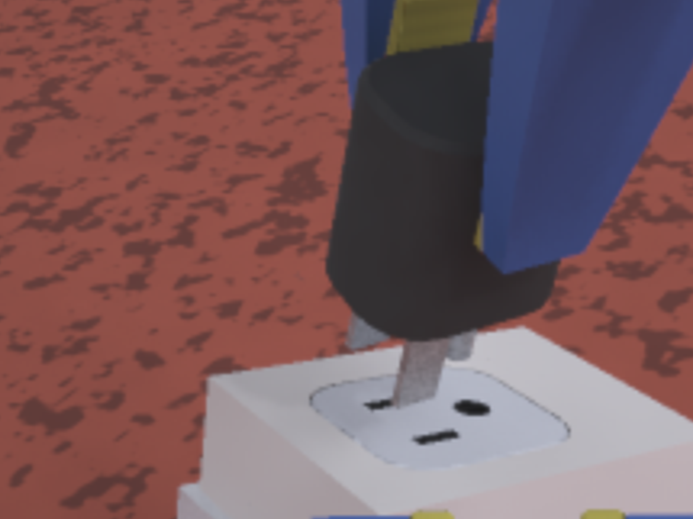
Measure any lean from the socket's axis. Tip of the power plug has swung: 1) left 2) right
1
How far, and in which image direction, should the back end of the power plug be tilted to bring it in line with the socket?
5° to the left
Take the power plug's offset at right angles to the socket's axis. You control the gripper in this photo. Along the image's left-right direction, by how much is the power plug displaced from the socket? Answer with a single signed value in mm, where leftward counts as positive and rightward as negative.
+4 mm
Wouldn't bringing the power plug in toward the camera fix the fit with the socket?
No
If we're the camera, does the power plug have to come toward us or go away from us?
away from us
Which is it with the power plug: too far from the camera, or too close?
Too close to the camera, 8 mm.
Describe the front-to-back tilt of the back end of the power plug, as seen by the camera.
Leaning toward the camera
